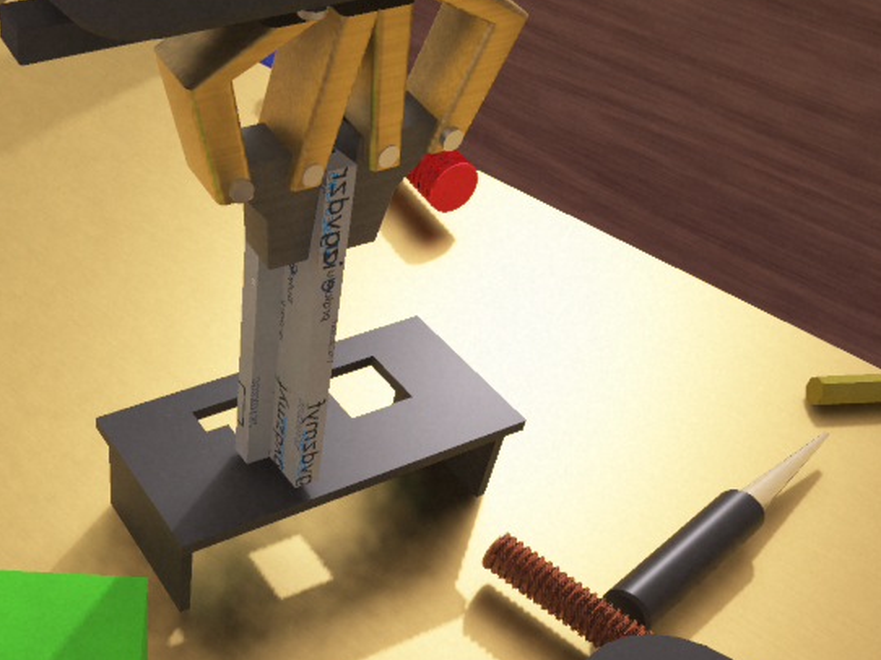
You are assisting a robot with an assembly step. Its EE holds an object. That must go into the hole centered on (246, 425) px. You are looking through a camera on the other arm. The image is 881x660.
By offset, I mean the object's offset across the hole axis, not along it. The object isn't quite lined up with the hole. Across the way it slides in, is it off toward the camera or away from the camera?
toward
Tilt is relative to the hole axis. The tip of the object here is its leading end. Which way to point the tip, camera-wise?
Away from the camera.
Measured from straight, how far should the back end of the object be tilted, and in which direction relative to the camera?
4°, toward the camera
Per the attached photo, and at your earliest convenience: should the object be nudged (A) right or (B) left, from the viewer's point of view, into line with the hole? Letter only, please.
B
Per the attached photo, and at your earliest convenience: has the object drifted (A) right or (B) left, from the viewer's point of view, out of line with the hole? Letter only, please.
A
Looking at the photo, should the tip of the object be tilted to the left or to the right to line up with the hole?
To the left.
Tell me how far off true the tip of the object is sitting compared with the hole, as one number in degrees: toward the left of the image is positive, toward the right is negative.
-2°
